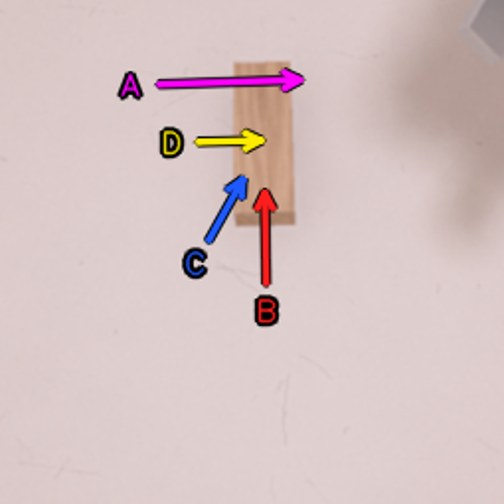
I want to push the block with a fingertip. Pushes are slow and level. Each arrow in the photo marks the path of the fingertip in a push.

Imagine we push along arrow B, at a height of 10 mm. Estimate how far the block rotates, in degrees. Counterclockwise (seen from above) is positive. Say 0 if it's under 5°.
0
